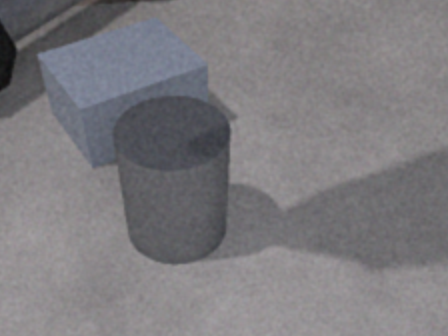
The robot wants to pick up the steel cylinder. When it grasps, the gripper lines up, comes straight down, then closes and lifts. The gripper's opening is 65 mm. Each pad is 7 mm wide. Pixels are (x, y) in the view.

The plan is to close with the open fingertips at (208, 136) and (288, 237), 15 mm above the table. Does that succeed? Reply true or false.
false
